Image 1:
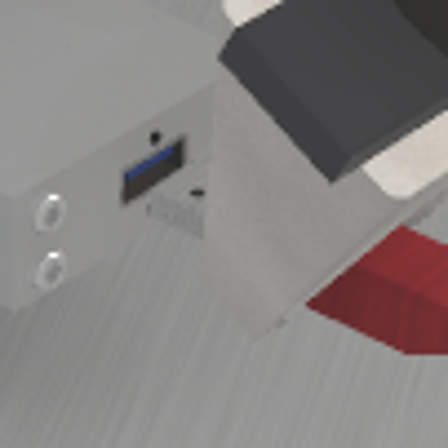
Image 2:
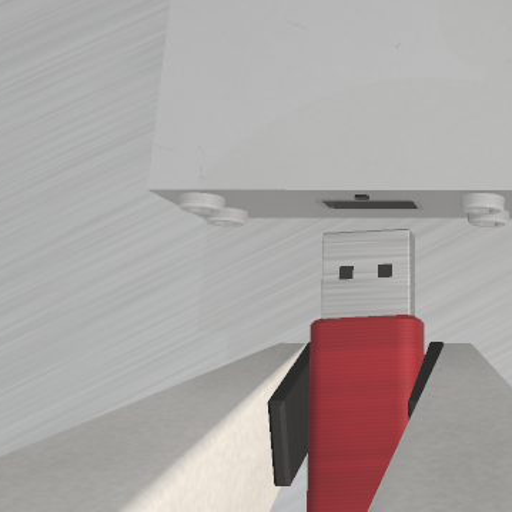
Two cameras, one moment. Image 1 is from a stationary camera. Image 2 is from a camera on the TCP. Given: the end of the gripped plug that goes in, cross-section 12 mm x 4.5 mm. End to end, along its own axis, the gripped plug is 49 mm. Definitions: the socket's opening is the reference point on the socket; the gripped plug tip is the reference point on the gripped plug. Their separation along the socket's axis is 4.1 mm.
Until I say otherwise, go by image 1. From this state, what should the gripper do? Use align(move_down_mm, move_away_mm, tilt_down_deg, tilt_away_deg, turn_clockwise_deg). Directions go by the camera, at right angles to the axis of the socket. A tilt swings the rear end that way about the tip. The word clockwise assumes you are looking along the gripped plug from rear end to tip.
align(-0.1, -0.2, 2, -2, 0)
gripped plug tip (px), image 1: (175, 183)
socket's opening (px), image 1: (153, 171)
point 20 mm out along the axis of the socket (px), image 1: (264, 228)
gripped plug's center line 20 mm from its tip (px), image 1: (292, 237)
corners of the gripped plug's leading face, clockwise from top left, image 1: (148, 188), (203, 151), (202, 179), (148, 216)
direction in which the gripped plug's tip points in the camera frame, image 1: [-0.79, -0.43, 0.43]
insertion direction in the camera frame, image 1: [-0.76, -0.46, 0.46]
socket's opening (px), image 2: (370, 204)
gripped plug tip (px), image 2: (369, 233)
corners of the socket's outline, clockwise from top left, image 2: (320, 200), (412, 200), (418, 208), (330, 208)
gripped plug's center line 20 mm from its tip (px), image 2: (368, 380)
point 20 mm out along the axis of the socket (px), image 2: (361, 349)
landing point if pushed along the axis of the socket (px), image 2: (371, 204)
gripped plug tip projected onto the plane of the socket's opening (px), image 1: (153, 172)
